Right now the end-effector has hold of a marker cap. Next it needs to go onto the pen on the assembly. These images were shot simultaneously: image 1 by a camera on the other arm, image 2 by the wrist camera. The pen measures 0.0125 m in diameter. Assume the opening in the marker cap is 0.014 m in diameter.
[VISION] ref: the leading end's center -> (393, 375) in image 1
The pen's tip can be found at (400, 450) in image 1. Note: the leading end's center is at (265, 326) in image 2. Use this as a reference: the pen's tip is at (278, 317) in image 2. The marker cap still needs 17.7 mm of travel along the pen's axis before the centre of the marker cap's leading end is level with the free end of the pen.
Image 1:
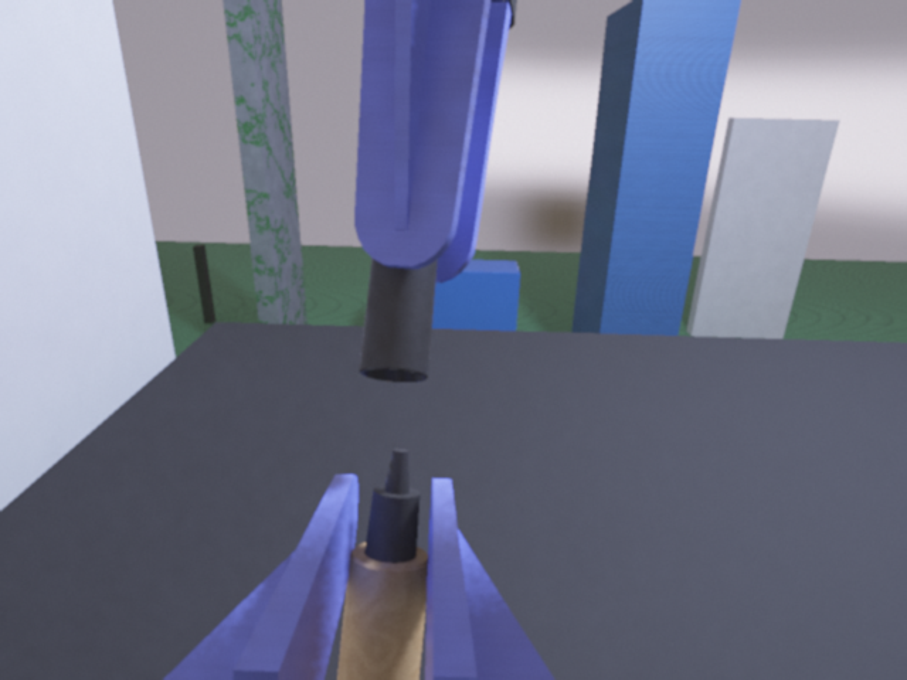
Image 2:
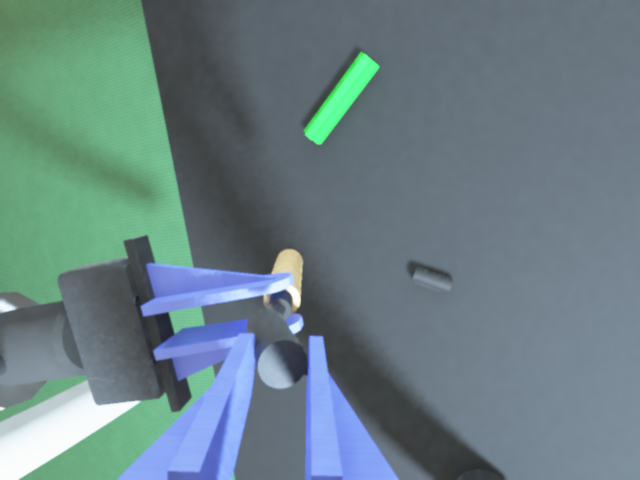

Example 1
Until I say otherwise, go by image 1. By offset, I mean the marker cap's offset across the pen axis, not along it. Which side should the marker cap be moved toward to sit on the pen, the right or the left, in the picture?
right

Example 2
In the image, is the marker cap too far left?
Yes

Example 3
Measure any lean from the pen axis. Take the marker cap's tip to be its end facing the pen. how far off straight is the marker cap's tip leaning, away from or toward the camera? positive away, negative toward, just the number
-15°

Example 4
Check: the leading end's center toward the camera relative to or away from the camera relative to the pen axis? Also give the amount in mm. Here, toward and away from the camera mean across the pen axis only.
3.0 mm toward

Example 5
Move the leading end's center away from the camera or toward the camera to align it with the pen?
Away
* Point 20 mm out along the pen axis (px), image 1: (409, 367)
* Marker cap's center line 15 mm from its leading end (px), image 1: (399, 315)
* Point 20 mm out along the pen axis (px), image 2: (274, 334)
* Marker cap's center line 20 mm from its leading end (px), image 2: (273, 343)
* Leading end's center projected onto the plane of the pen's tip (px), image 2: (269, 312)
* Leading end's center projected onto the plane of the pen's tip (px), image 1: (386, 451)
